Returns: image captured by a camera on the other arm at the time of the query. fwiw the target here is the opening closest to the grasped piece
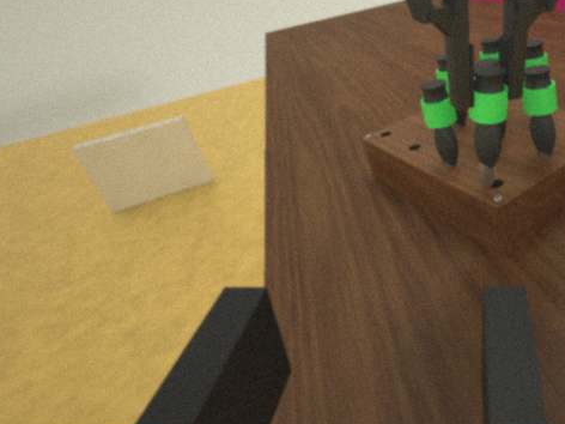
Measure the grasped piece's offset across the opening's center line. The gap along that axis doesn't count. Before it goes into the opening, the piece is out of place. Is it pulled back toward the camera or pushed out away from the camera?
Pulled back
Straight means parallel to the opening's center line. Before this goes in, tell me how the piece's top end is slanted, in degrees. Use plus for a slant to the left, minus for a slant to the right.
-9°
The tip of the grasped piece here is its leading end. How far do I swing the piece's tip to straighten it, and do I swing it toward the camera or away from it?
3°, toward the camera
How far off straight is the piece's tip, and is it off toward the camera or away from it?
3°, away from the camera
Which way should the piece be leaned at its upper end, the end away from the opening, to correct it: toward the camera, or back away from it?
Back away from it
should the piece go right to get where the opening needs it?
yes
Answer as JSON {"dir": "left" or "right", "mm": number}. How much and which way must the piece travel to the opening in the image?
{"dir": "right", "mm": 5.5}
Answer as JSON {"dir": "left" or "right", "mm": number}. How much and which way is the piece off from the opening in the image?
{"dir": "left", "mm": 5.5}
